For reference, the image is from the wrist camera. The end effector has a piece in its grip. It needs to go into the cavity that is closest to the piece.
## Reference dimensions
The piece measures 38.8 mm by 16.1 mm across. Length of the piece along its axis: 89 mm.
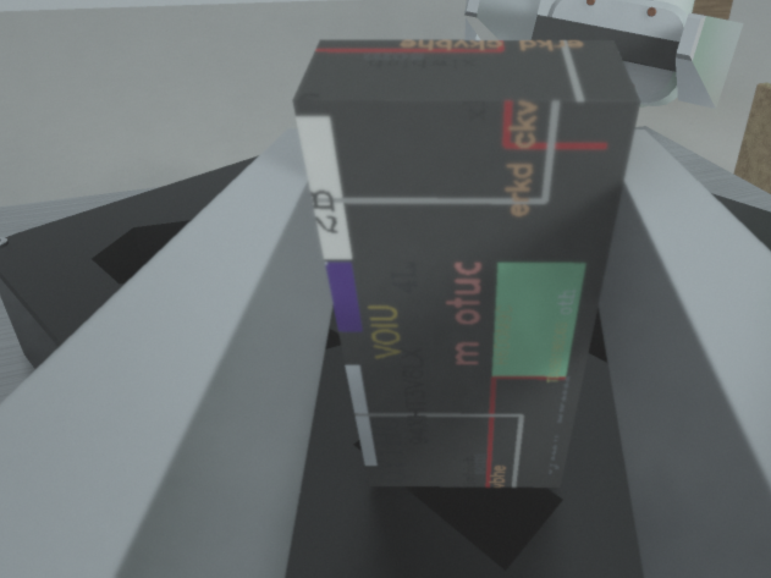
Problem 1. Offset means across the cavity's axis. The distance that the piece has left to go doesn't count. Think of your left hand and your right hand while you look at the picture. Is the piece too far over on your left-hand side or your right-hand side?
It's too far over on the right-hand side.
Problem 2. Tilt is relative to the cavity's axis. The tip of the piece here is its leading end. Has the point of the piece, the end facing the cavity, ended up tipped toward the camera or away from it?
Away from it
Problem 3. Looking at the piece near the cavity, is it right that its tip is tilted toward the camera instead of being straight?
No
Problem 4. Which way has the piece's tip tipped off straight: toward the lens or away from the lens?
Away from the lens, by 11°.
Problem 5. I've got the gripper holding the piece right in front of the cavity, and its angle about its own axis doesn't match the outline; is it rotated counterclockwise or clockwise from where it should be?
It's rotated 40° counterclockwise from where it should be.
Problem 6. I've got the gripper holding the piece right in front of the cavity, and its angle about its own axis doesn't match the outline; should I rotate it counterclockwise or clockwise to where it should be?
Rotate it 40° clockwise.
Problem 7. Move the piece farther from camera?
No
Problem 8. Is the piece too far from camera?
Yes
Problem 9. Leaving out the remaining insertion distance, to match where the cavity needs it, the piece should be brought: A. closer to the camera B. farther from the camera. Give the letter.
A
